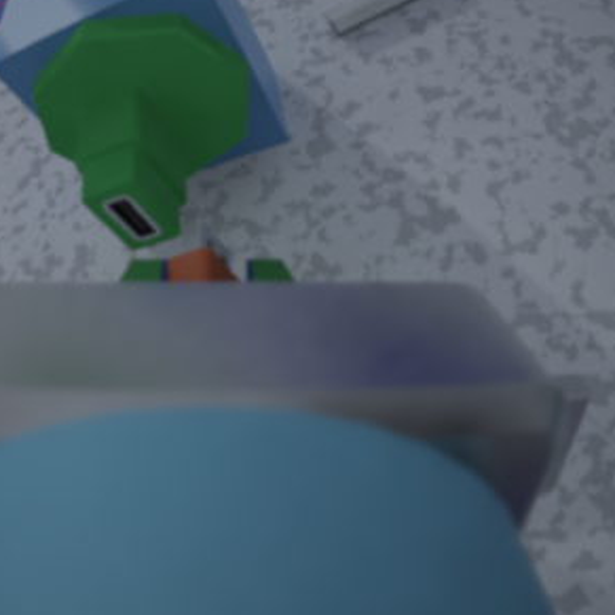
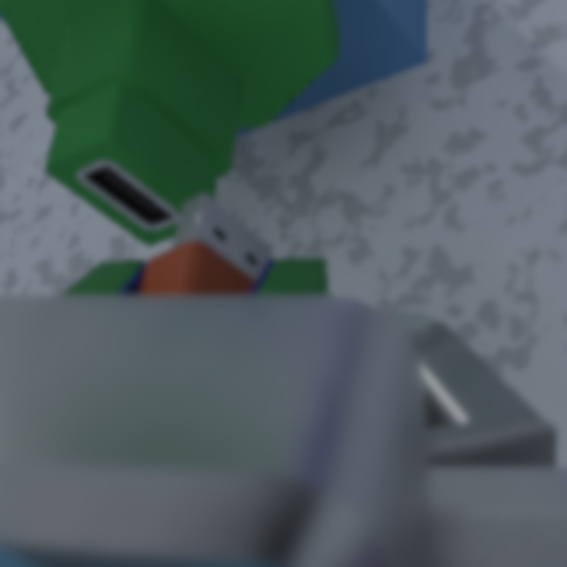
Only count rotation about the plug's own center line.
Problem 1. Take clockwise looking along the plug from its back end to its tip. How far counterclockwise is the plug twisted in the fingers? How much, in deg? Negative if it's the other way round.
29

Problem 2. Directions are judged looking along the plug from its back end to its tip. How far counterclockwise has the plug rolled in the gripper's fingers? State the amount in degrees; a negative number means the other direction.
29

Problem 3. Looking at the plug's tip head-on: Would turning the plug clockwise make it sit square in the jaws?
No

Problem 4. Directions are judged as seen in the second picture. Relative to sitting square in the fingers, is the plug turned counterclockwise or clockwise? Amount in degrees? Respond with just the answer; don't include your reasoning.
Counterclockwise, 29°

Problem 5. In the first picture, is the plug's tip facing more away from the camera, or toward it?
Away
